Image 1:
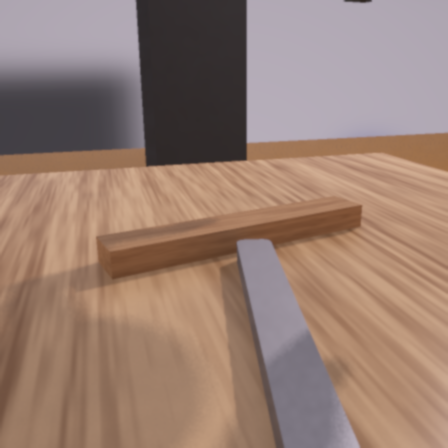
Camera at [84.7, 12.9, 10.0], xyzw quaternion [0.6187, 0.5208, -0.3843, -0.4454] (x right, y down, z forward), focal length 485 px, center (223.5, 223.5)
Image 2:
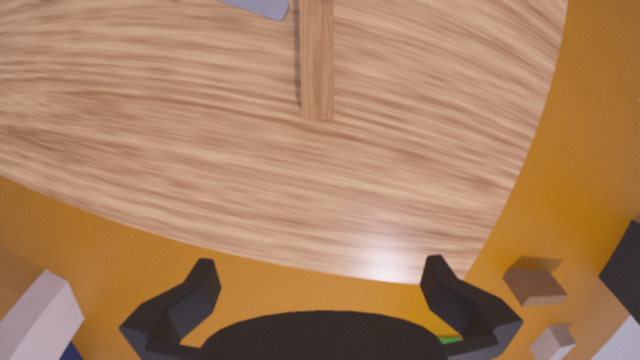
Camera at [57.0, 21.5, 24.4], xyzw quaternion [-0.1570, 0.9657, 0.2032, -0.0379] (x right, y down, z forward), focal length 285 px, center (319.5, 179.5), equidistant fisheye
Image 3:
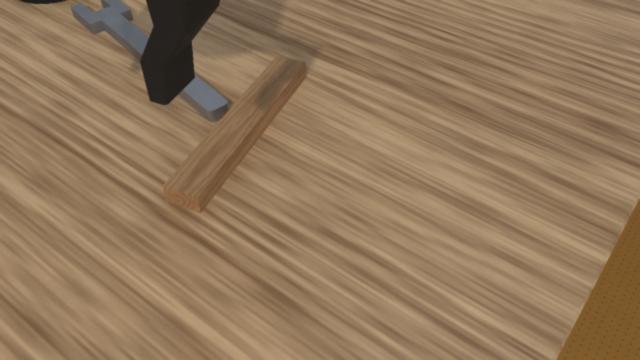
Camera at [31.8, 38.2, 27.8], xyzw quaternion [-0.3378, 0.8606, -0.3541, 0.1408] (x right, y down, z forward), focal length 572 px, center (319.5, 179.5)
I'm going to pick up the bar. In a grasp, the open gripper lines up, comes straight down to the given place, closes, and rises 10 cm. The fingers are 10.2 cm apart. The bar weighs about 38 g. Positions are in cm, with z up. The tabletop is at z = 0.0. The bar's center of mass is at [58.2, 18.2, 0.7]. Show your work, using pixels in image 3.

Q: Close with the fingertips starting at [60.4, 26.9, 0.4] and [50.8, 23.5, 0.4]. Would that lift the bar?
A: Open fingertips: [126, 173] and [259, 219]
Their height above the table: 0.4 cm
Way in: clear.
The fingers overlap it by 1.1 cm from their tips.
Width at the pads: 2.6 cm
Once gripped, the pads press on it head-on.
Weight: about 38 g
Center of mass: [243, 124], 7.5 cm horizontally from the middle of where it's gripped
The pads can hold that.
Answer: Yes.
